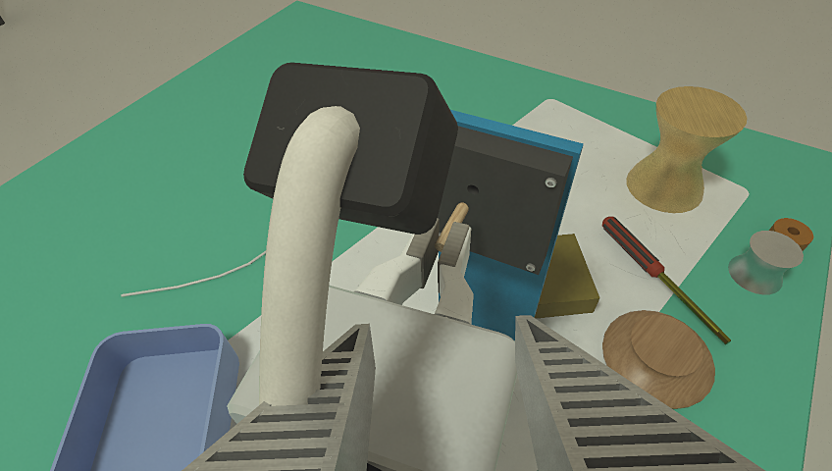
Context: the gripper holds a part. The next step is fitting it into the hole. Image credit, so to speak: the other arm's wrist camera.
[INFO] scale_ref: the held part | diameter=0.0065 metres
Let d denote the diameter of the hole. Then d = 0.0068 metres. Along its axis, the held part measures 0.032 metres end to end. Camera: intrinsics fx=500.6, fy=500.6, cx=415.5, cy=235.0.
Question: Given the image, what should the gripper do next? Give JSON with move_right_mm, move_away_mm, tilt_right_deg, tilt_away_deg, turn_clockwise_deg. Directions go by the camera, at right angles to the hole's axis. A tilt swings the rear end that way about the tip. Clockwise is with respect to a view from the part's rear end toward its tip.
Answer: {"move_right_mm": -0.1, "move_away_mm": 0.0, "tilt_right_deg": 0, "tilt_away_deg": 0, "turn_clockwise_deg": 0}
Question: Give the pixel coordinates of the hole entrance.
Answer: (473,189)
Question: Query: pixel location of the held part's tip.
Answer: (464,204)
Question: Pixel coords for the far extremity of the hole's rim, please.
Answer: (470,193)
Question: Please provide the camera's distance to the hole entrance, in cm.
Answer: 27.4 cm
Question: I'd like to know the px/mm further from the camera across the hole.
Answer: 1.3
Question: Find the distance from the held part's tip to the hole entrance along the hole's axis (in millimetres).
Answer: 12.2 mm
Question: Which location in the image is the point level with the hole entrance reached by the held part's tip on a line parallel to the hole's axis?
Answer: (473,189)
